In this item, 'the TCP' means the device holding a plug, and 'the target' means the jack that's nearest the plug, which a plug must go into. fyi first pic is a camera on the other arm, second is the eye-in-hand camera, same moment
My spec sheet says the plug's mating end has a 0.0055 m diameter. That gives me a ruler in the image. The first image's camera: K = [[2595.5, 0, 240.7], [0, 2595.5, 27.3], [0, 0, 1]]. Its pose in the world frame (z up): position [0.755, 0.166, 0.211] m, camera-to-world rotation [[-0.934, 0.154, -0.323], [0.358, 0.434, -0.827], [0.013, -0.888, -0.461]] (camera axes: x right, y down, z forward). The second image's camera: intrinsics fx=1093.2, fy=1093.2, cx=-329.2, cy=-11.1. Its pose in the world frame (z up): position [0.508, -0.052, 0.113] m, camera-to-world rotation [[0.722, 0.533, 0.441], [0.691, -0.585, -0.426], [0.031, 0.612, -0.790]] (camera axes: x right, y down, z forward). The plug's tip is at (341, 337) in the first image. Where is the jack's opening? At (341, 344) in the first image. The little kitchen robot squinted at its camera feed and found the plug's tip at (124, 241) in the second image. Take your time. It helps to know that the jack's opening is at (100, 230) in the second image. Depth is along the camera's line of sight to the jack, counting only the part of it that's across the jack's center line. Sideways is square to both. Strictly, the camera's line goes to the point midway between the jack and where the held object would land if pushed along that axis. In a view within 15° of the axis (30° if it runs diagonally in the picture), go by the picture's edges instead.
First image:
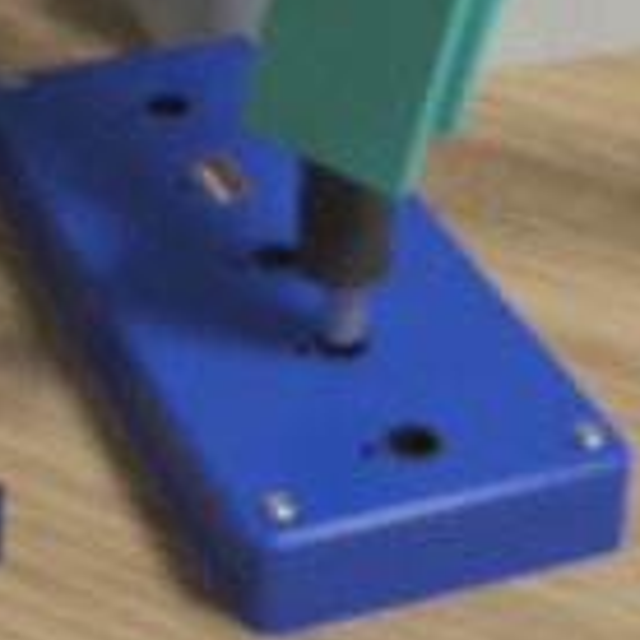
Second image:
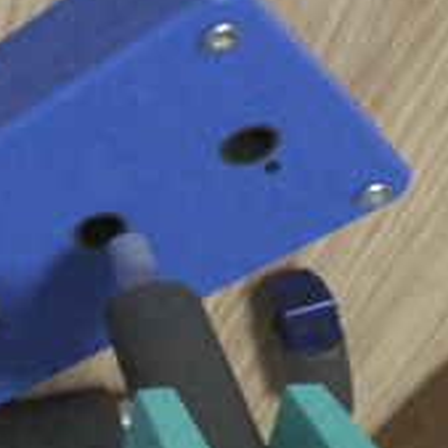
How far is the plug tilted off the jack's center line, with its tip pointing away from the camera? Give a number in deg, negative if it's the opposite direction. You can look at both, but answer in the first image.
-2
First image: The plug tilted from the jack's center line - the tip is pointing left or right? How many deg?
0°
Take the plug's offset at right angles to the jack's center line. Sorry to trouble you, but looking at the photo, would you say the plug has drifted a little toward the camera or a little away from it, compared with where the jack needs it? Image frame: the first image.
toward
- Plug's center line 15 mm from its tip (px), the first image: (344, 238)
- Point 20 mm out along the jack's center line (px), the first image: (346, 215)
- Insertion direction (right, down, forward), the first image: [-0.01, 0.89, 0.46]
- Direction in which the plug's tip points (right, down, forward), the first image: [-0.01, 0.90, 0.43]
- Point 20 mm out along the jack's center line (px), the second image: (154, 355)
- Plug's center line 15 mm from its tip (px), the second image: (161, 336)
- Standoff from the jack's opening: 2.7 mm
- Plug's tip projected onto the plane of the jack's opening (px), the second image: (117, 226)
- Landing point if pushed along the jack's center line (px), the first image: (340, 354)
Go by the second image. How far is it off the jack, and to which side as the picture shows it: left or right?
2.3 mm to the right
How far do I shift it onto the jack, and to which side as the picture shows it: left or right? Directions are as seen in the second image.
2.3 mm to the left
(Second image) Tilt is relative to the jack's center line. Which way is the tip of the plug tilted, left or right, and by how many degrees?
Right, 2 degrees
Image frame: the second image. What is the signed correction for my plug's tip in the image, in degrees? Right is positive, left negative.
-2°
